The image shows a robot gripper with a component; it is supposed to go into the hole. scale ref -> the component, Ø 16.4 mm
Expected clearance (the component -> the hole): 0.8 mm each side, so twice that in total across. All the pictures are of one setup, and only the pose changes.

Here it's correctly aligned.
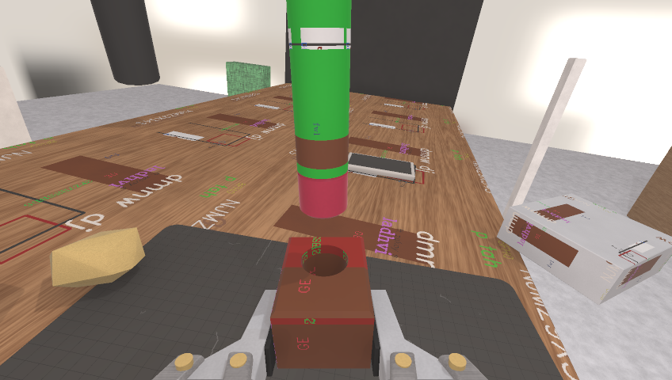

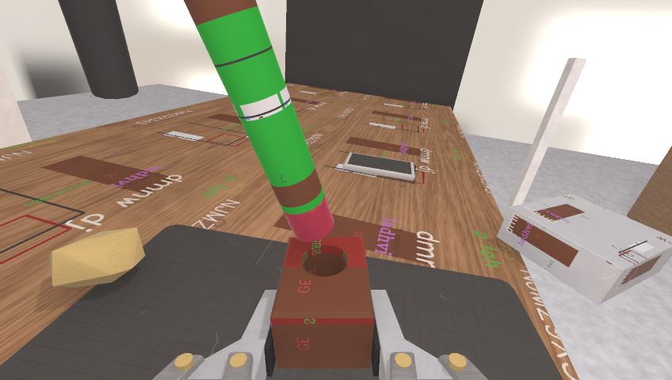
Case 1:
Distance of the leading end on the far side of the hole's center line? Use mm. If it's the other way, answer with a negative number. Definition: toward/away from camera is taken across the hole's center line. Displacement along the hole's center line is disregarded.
8.3
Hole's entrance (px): [324, 259]

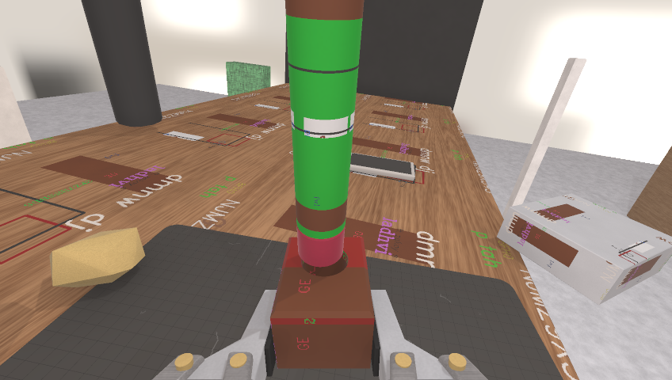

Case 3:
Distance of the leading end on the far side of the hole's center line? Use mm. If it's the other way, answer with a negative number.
-2.0
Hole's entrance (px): [324, 259]

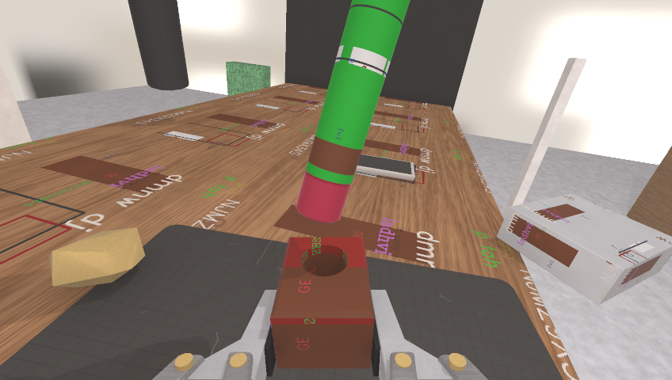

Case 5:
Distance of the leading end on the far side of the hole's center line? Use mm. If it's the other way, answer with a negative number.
1.5
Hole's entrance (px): [324, 259]
